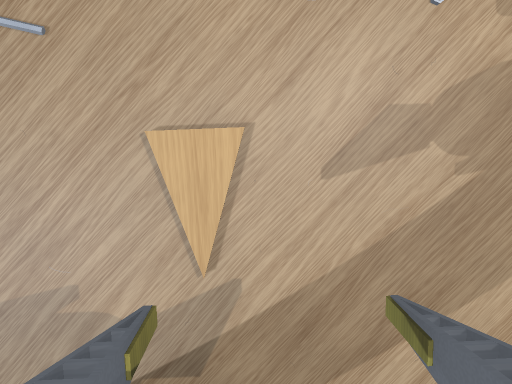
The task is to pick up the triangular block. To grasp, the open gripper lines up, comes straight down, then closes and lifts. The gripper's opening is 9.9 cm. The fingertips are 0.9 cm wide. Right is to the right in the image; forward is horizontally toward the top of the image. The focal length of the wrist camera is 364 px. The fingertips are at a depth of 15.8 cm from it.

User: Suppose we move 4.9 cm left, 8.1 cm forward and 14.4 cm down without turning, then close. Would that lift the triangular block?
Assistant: Yes.

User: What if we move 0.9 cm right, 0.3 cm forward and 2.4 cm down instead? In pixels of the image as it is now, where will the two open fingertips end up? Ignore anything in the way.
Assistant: (186, 287) and (384, 279)
